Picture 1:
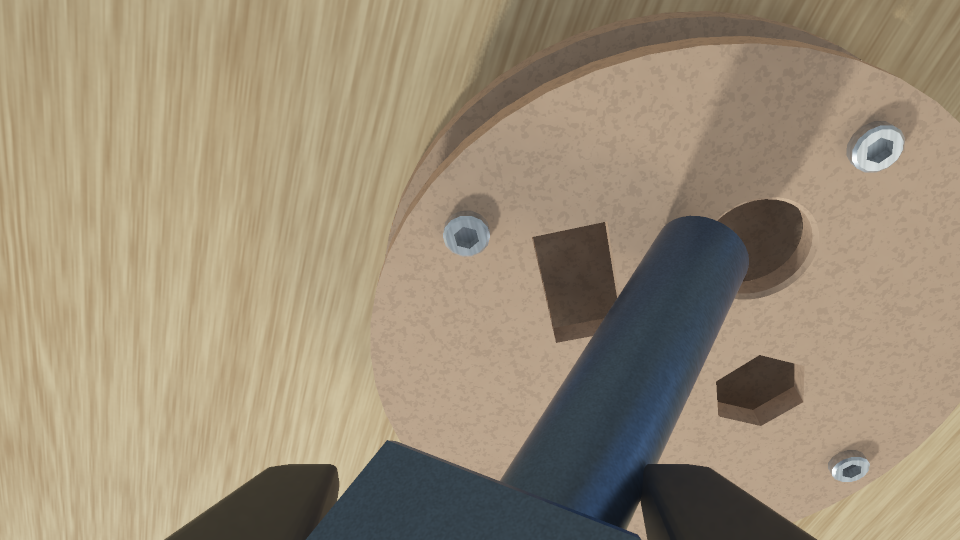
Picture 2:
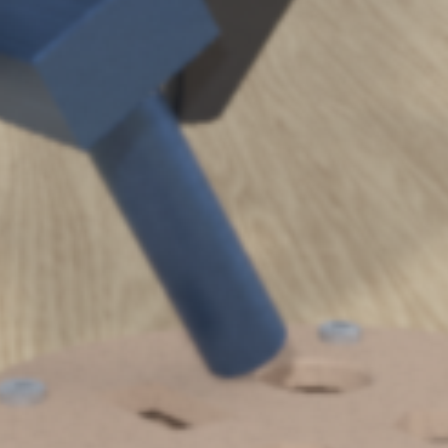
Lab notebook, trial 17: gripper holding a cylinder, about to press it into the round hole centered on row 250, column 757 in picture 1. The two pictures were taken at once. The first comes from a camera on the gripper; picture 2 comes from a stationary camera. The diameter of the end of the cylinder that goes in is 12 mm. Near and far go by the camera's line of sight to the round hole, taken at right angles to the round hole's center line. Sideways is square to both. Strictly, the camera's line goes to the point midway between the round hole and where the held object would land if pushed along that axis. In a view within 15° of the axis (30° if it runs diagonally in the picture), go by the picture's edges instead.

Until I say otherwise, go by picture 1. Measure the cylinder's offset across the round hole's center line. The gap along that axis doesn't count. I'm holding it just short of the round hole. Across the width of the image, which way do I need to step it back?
To the right.
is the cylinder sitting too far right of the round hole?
no
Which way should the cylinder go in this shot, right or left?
It should go right.
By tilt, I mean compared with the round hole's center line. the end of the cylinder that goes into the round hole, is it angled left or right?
right
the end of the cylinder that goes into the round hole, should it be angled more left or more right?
left
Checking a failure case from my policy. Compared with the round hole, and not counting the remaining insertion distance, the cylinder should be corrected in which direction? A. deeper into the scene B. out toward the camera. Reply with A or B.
A
